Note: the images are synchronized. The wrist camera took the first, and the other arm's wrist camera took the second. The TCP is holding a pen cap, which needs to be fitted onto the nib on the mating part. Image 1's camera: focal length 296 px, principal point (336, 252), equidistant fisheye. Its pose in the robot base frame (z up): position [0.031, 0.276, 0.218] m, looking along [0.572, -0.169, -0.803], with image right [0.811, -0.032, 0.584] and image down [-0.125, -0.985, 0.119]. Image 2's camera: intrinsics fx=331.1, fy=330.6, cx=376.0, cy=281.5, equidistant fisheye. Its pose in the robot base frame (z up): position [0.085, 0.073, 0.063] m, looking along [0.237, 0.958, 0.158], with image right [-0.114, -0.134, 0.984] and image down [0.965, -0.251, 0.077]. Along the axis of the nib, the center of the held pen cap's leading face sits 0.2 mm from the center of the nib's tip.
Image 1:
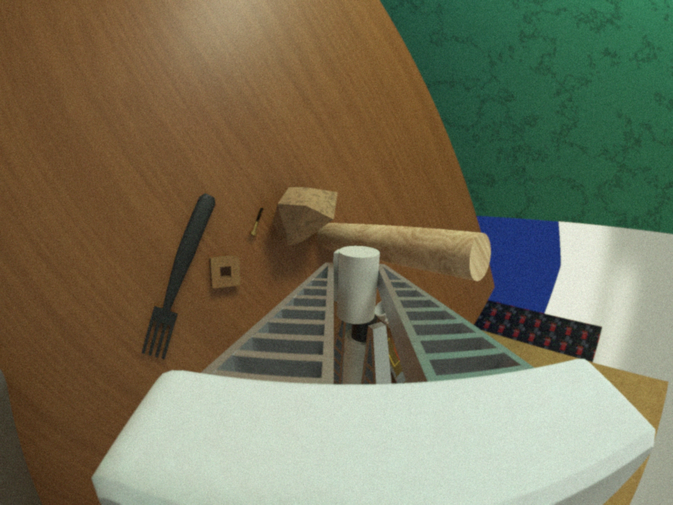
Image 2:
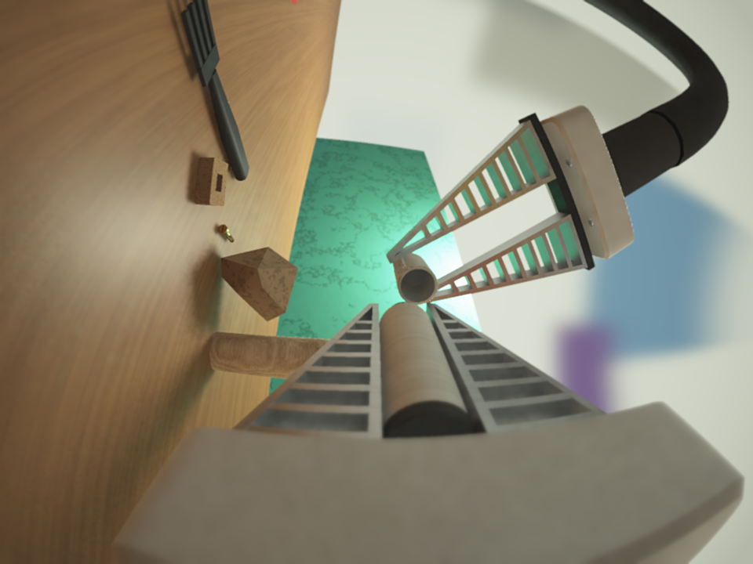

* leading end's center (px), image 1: (355, 314)
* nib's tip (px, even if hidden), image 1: (366, 304)
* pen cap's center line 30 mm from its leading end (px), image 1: (358, 259)
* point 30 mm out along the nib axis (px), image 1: (369, 253)
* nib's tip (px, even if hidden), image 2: (401, 309)
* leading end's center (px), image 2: (417, 285)
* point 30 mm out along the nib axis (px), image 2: (397, 292)
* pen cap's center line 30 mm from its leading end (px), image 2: (411, 271)
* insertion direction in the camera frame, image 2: [0.00, 0.26, -0.97]
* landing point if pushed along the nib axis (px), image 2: (418, 285)
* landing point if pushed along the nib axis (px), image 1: (355, 315)
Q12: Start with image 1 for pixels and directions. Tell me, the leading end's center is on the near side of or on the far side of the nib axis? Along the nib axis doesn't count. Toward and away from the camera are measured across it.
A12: near side
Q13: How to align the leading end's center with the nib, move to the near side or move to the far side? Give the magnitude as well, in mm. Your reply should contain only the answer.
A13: far side, 13.2 mm
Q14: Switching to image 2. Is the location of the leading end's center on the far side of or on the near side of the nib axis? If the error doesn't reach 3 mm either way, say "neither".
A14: near side
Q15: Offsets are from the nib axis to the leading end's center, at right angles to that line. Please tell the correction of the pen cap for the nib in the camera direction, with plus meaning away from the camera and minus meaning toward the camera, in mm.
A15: +9.0 mm
